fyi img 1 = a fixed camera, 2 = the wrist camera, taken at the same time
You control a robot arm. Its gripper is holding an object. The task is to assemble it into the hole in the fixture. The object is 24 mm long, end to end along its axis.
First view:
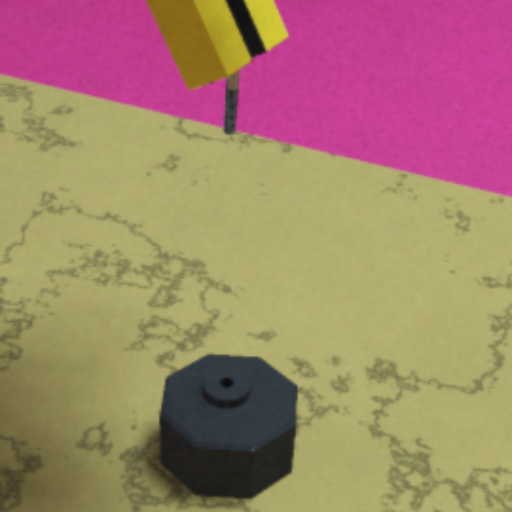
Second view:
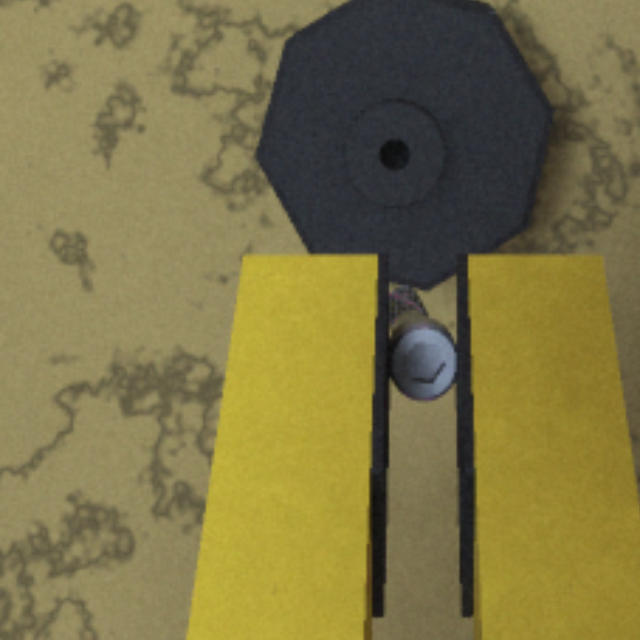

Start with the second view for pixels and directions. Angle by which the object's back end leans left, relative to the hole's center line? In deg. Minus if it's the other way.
-4

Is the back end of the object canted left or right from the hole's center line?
Right

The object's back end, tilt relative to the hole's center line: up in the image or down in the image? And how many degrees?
5° up

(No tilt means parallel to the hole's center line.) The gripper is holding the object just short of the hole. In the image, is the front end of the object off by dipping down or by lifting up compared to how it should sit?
down

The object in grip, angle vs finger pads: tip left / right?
Left
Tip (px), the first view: x=229, y=131
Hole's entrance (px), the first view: x=226, y=382
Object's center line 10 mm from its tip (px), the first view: x=231, y=94
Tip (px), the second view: x=403, y=305
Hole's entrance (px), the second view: x=394, y=155
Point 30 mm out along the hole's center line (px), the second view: x=389, y=193
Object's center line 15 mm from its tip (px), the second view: x=415, y=339
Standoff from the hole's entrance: 81 mm
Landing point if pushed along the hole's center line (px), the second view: x=411, y=155
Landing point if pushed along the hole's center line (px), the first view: x=222, y=386

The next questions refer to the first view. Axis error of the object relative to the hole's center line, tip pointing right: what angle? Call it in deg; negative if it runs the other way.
-2
